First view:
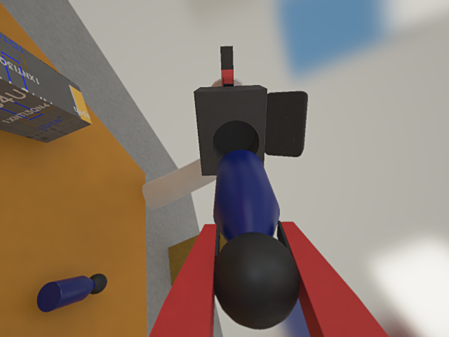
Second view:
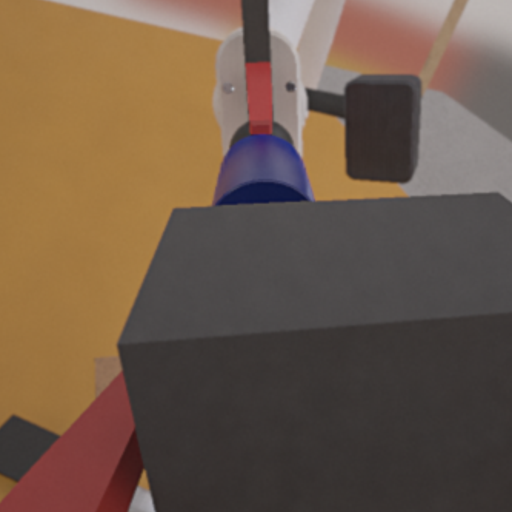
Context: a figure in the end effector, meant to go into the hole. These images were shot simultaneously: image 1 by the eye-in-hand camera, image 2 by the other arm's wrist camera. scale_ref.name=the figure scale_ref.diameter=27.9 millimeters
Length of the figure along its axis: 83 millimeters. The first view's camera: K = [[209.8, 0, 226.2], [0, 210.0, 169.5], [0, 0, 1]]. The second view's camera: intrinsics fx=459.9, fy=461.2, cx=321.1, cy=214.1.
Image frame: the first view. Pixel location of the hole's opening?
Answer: x=235, y=143
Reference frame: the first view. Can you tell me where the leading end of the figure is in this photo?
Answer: x=240, y=171
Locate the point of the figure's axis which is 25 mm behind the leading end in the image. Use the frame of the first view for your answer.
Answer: x=243, y=193
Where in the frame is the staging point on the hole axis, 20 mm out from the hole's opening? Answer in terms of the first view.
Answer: x=237, y=154
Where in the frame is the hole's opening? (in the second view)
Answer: x=313, y=294
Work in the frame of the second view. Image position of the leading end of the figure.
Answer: x=265, y=234
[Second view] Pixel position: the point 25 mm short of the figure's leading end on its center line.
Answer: x=264, y=195
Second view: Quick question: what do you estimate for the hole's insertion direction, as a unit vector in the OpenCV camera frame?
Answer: [0.13, 0.41, -0.90]
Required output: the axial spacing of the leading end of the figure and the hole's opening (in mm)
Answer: 25.2 mm
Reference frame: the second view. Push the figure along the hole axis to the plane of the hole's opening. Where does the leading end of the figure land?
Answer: x=267, y=292
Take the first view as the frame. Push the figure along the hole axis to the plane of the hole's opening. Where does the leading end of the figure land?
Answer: x=238, y=155
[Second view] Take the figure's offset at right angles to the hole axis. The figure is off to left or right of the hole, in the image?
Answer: Left
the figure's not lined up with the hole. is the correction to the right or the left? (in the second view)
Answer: to the right
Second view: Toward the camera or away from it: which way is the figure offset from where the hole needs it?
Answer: Toward
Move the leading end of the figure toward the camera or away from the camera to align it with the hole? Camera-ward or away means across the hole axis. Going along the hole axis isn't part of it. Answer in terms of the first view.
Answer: Toward
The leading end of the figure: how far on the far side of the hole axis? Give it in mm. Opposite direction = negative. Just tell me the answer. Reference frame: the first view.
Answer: +9.0
